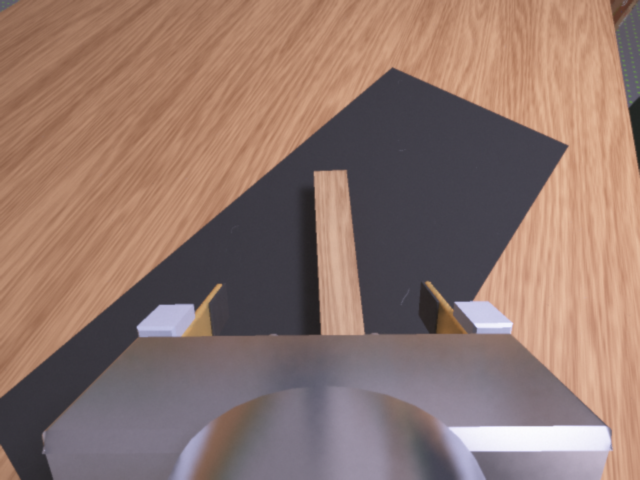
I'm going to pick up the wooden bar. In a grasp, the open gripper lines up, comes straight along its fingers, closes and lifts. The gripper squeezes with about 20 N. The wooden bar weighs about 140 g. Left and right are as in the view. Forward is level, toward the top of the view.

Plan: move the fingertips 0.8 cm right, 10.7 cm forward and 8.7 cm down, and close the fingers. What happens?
The fingers miss it, and close on air.

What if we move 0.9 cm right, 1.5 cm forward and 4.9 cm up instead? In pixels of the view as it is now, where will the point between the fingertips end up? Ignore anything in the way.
[343, 225]

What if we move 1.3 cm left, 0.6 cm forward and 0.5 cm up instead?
[297, 284]

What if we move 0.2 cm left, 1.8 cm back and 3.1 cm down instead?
[319, 346]

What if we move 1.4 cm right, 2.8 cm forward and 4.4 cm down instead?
[344, 281]

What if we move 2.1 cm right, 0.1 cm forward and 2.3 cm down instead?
[358, 310]

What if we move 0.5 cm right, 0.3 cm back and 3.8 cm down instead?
[331, 324]
